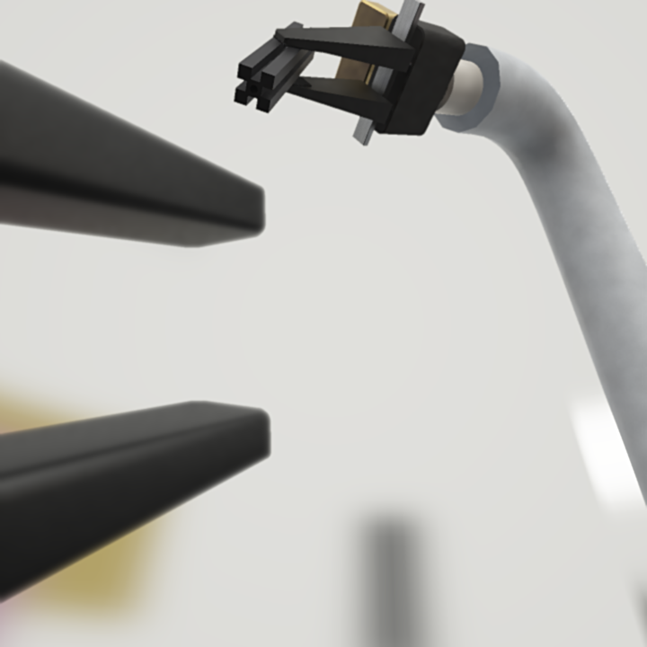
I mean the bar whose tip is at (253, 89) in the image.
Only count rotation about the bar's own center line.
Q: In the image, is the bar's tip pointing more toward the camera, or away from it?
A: Toward
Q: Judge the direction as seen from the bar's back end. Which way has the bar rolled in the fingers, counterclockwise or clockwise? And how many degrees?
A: 4° clockwise
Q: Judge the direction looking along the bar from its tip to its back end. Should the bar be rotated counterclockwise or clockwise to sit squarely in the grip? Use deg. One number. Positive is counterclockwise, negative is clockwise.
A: -4
